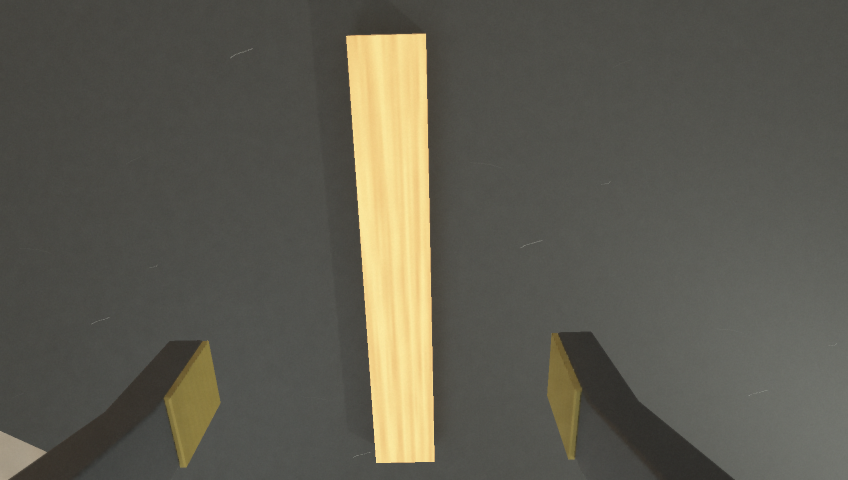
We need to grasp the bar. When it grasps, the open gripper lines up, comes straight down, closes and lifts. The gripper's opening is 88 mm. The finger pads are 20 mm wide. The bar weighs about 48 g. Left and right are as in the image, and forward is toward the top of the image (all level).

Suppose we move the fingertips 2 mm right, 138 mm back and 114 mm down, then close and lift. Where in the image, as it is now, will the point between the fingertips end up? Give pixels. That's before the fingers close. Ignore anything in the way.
[406, 459]

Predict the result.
It's held firmly, and lifts cleanly.
